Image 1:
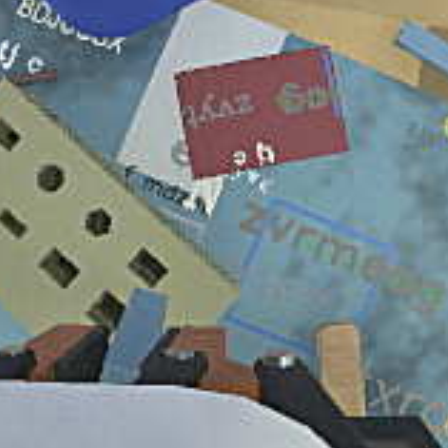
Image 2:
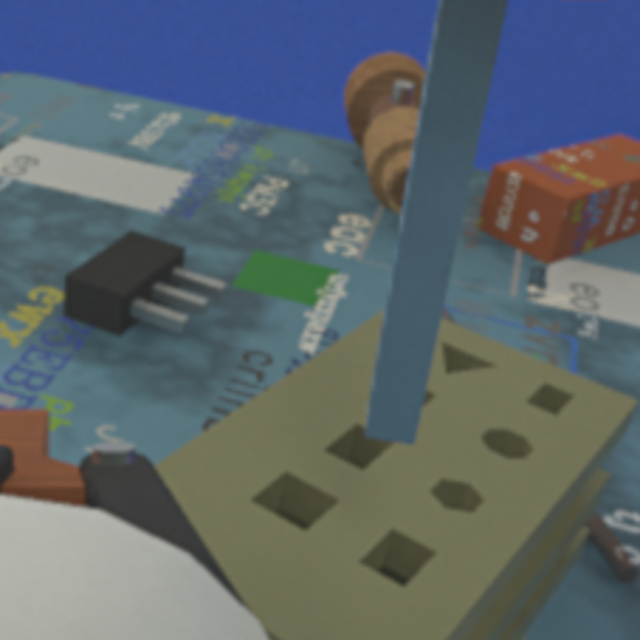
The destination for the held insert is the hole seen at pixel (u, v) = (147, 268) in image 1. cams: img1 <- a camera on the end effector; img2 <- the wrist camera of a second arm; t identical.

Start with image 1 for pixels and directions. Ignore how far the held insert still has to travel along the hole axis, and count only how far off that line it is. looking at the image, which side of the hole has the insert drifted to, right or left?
right
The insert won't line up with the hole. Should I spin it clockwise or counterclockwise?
Spin it 26° clockwise.
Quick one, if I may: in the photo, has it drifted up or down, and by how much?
Down, 8 mm
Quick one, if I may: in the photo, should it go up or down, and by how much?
Up, 8 mm
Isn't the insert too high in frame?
No
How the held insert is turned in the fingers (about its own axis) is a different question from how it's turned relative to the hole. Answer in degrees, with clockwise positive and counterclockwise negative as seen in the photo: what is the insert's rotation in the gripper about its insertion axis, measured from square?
+16°
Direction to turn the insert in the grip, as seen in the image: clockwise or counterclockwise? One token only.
counterclockwise
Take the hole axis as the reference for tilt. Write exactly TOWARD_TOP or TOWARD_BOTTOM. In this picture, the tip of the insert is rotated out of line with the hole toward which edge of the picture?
TOWARD_TOP
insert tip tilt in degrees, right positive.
-5
